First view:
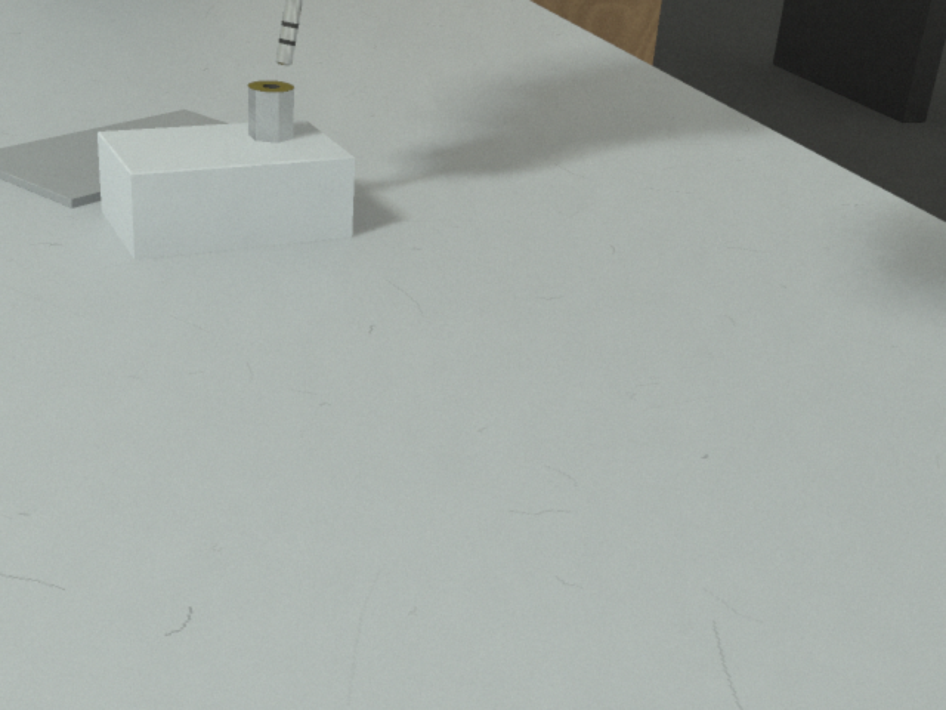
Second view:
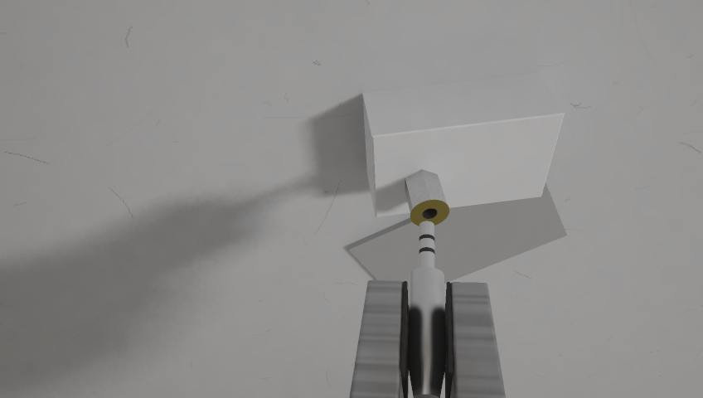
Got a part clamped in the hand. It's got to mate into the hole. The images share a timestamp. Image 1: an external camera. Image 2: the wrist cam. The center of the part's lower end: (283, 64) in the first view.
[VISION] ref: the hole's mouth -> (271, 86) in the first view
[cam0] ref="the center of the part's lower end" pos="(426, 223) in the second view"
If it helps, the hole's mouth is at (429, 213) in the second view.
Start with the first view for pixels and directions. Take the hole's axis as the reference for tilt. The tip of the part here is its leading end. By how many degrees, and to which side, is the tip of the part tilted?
8.9° to the left
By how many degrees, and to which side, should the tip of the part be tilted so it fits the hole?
8.9° to the right
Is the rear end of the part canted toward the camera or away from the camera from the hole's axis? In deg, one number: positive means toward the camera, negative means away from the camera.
-9.5
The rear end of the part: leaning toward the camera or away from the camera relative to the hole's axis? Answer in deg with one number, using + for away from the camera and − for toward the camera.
9.5
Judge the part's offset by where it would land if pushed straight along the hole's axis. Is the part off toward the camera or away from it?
toward
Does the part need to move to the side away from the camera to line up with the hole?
Yes
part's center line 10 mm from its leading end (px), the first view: (291, 15)
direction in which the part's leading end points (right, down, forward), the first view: [-0.20, 0.94, 0.26]
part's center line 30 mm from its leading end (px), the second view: (426, 345)
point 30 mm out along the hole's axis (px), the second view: (460, 320)
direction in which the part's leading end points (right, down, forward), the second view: [0.09, -0.79, 0.60]
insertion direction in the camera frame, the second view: [-0.11, -0.72, 0.69]
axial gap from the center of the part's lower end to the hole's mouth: 5 mm
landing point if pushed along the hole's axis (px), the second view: (422, 208)
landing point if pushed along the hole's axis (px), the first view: (283, 88)
